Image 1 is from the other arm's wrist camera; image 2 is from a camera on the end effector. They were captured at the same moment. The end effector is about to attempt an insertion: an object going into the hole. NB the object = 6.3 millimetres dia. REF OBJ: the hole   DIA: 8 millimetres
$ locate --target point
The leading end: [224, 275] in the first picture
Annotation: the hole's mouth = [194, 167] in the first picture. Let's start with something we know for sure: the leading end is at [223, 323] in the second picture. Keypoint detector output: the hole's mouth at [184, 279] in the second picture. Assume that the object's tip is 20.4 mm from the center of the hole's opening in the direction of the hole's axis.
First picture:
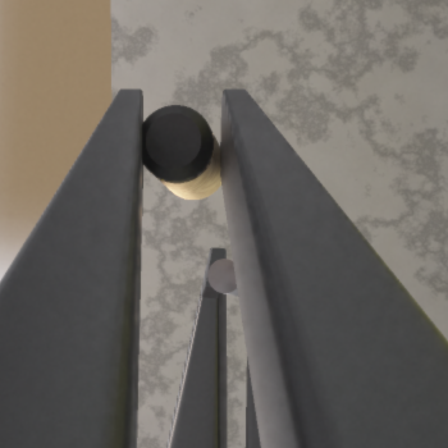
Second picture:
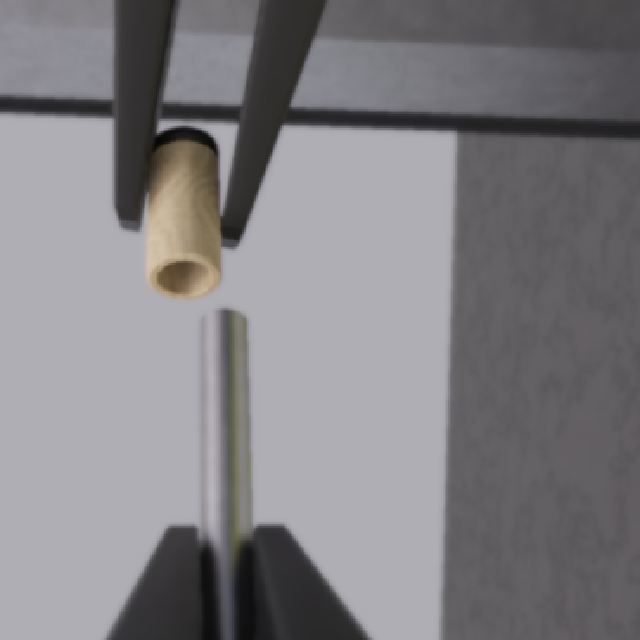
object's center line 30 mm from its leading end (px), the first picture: [234, 280]
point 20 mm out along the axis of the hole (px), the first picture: [205, 182]
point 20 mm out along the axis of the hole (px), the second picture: [185, 393]
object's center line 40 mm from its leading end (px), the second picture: [227, 608]
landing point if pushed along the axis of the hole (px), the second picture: [220, 200]
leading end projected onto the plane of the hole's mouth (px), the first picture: [214, 271]
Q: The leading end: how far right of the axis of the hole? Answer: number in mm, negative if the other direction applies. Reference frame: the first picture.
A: 3.2
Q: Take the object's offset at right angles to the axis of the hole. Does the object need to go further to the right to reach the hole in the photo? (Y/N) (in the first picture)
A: N
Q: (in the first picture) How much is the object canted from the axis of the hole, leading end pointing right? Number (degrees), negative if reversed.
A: 1
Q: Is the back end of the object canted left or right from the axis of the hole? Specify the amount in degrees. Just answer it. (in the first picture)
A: left, 1 deg
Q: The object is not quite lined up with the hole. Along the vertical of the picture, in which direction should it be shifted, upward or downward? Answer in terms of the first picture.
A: Upward
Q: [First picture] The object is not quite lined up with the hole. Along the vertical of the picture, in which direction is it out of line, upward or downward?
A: Downward
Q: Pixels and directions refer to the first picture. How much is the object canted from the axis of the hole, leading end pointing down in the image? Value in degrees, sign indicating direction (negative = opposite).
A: 0
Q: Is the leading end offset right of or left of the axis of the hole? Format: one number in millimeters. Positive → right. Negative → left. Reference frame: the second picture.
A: 5.2
